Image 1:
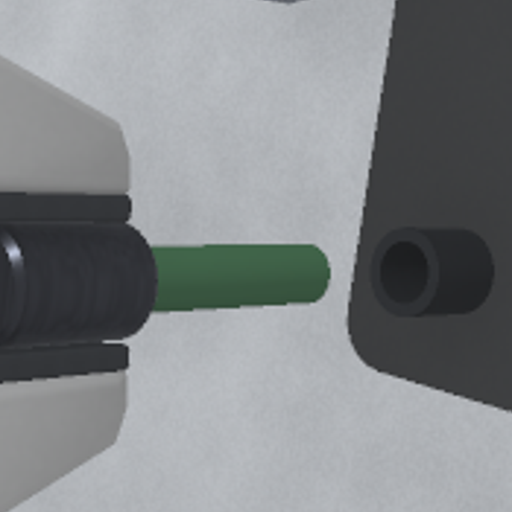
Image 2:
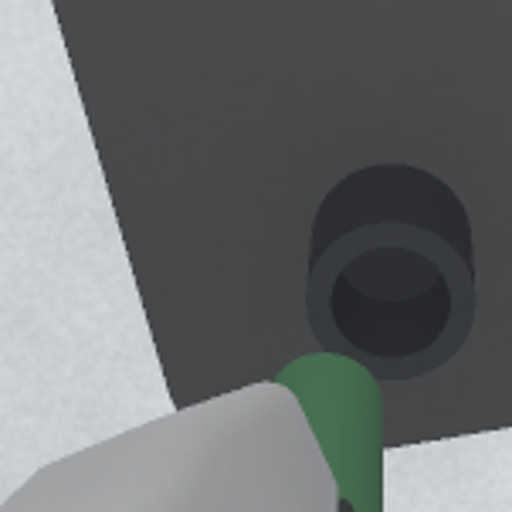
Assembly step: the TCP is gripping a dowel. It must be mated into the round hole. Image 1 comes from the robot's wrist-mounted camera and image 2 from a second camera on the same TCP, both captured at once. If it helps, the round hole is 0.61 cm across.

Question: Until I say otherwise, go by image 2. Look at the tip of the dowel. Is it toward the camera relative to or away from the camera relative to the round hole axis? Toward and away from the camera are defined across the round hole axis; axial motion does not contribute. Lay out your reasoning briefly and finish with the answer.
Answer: Image 2: leading end at x=325, y=405, round hole at x=390, y=303
Image 1: leading end at x=308, y=273, round hole at x=404, y=272
Let g be the gap along the axis, d the offset away from image 2's camera, and s the offset to the right in image 2
s ≈ -3.0 mm
In image 2 it looks 4.8 mm out along the axis: 0.42 g + 0.91 d + 0.03 s = 4.8
In image 1 it looks 8.4 mm out along the axis: 0.69 g + 0.32 d - 0.65 s = 8.4
Solving: g = 8.7 mm, d = 1.3 mm
Answer: Away
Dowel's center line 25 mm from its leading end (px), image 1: x=49, y=283
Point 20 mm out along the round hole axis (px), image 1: x=231, y=275
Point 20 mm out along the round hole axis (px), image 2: x=388, y=502
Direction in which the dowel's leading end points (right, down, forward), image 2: [-0.02, -0.60, 0.80]
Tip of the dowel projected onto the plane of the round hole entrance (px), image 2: x=330, y=326
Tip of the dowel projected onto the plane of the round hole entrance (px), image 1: x=377, y=272

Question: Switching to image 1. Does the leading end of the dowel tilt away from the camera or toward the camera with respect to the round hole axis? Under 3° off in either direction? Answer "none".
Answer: none
